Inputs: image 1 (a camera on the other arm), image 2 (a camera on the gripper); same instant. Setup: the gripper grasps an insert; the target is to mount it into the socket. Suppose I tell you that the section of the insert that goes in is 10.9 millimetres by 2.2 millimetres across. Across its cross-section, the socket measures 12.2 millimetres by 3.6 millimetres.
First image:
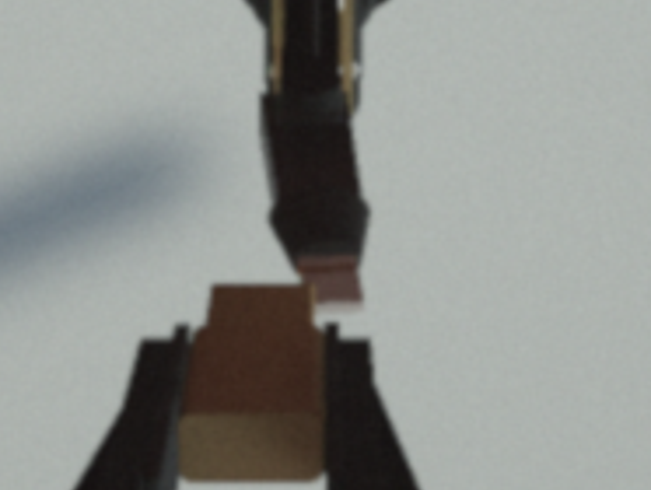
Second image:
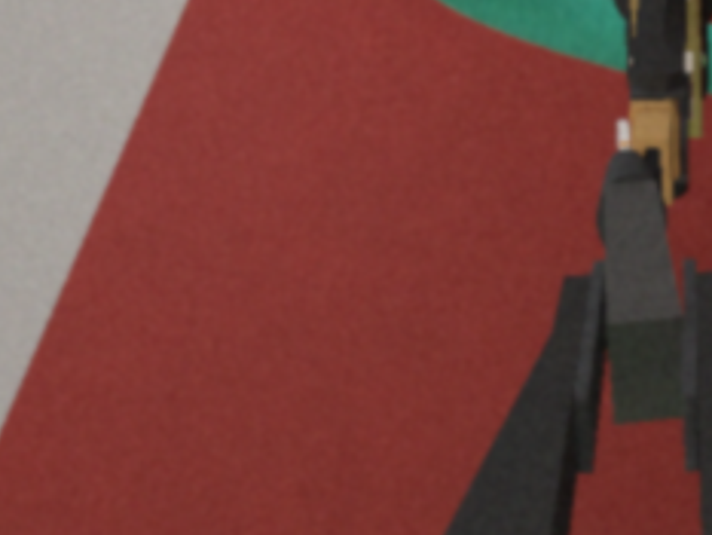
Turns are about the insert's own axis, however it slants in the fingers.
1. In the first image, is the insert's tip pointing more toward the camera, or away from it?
Toward
